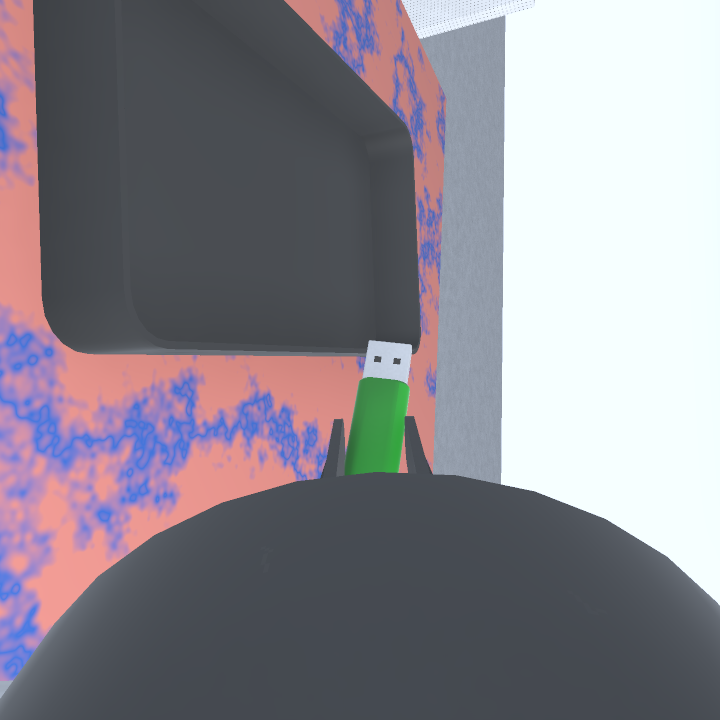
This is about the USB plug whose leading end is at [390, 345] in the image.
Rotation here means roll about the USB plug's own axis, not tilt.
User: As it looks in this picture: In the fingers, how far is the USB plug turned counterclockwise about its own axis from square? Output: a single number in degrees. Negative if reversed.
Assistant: 3
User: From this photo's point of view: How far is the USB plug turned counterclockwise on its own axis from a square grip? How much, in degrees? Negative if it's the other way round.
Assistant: 3
